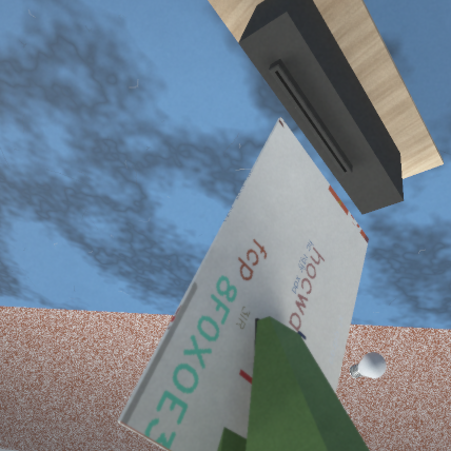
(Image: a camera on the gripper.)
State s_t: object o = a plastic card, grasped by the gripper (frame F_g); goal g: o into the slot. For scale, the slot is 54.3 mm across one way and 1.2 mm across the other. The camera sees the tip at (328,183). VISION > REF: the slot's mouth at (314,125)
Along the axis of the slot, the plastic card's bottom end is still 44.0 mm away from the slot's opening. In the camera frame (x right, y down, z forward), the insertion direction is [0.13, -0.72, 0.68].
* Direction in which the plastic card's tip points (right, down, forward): [0.28, -0.71, 0.65]
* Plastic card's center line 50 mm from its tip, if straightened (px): (313,323)
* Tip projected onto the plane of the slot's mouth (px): (336,108)

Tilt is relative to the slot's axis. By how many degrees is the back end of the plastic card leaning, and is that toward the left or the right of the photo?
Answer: 8.5°, toward the left.

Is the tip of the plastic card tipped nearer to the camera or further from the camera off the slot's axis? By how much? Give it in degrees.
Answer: Nearer, 1.4 degrees

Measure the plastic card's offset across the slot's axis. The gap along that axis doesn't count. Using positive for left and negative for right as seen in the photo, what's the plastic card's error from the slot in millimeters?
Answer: -8 mm

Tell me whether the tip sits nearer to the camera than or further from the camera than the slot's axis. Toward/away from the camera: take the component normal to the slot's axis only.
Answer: Nearer

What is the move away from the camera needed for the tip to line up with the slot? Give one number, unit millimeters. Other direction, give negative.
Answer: 9

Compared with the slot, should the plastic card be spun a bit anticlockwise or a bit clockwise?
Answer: clockwise

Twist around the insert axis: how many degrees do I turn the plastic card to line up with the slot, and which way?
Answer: 1.5°, clockwise
